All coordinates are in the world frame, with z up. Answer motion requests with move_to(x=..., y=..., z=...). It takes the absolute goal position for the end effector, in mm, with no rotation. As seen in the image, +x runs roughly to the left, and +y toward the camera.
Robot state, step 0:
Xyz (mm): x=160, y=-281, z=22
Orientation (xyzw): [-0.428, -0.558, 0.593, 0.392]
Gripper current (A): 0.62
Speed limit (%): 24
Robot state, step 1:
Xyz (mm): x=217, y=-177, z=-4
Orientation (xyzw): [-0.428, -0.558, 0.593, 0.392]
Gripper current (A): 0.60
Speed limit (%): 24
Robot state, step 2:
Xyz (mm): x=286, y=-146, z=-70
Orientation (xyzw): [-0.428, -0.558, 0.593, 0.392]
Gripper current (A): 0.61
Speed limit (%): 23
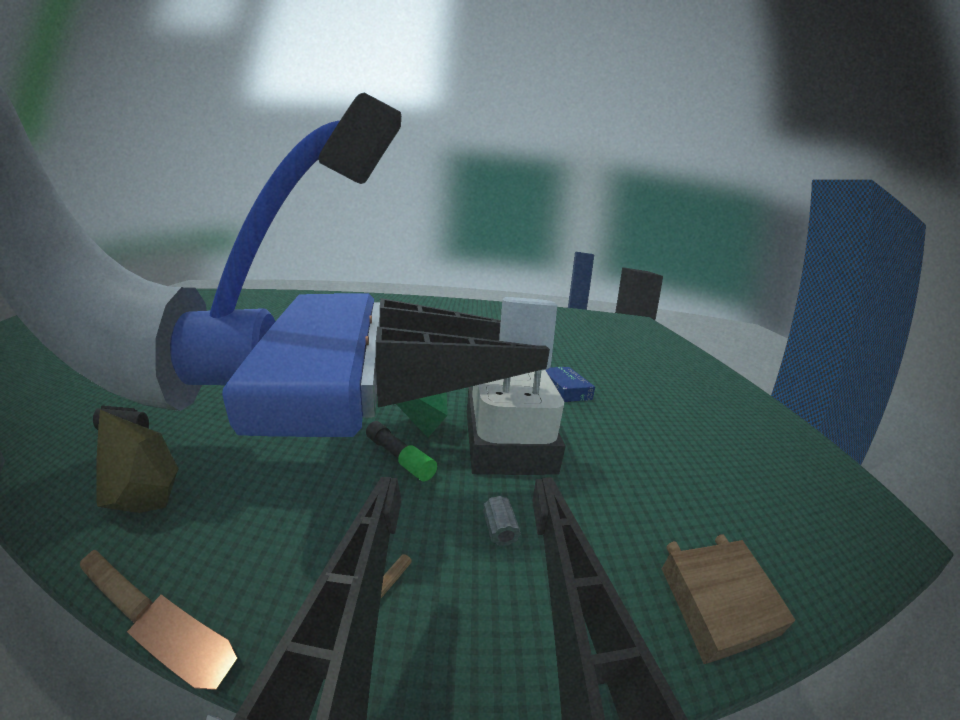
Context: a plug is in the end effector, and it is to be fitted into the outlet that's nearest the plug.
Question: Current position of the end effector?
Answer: x=286, y=-146, z=-70
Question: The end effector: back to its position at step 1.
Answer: move_to(x=217, y=-177, z=-4)
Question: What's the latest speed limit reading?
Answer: 23%
